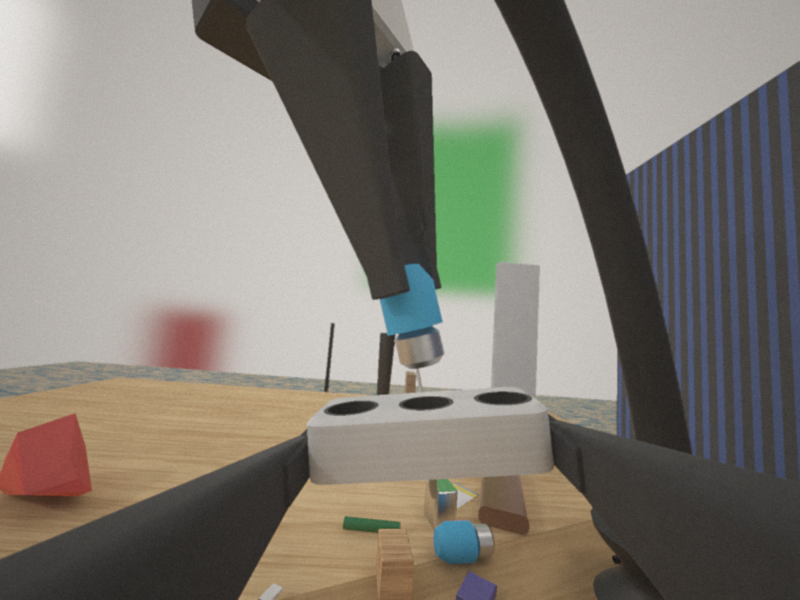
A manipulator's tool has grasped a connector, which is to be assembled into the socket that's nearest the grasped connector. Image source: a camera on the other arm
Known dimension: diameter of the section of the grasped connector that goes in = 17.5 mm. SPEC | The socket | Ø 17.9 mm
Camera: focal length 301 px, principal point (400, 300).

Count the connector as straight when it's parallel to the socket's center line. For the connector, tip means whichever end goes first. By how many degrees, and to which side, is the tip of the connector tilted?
8.6° to the right
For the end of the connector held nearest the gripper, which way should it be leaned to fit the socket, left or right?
right
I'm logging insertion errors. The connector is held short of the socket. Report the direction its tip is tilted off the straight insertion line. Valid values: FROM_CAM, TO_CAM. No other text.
FROM_CAM
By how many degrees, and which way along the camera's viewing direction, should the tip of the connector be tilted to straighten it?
2.2° toward the camera
